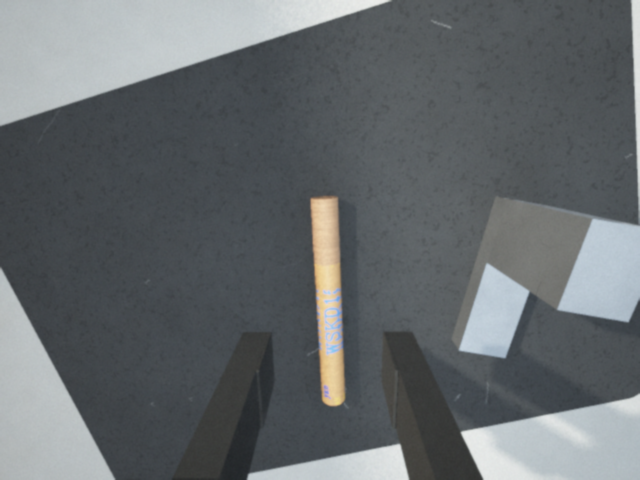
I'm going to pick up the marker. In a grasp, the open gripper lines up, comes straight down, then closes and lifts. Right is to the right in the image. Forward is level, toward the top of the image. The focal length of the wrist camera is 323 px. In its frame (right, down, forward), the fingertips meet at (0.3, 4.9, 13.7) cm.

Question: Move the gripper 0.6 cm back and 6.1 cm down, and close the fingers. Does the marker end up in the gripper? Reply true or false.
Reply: false
